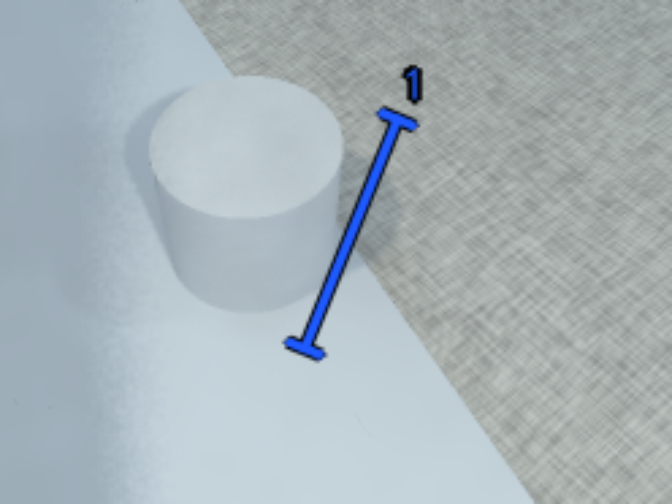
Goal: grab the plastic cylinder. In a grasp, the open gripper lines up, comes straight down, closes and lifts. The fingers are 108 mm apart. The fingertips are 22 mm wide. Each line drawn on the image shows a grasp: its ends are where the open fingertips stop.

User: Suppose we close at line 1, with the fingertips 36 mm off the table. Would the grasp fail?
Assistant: Yes.
